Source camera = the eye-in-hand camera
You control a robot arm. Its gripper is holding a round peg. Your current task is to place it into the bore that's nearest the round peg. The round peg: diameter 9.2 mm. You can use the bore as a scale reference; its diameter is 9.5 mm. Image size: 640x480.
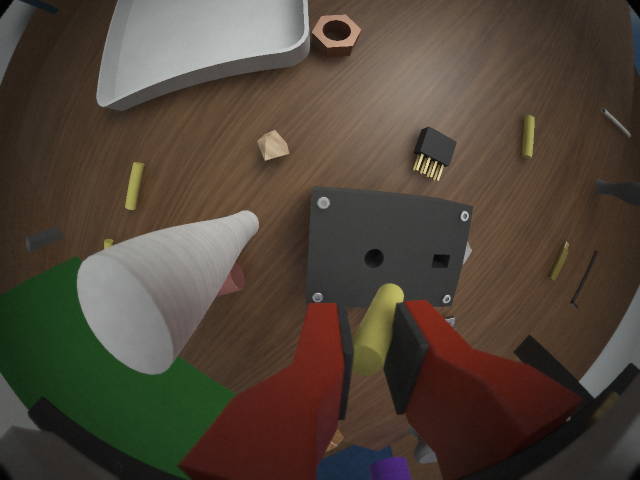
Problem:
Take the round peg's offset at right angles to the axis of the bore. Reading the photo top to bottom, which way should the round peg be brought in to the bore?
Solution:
Toward the top

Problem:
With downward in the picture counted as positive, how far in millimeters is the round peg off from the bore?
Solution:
+0.9 mm

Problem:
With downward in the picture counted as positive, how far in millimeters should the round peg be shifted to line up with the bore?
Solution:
-0.9 mm

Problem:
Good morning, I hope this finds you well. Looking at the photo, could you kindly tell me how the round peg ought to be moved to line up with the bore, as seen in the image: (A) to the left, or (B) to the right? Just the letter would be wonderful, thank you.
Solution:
B

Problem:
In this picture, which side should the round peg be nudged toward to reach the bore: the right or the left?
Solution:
It should be nudged toward the right.

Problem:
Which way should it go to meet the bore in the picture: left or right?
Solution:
Right

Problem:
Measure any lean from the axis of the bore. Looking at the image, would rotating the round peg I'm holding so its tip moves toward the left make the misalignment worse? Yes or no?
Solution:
No
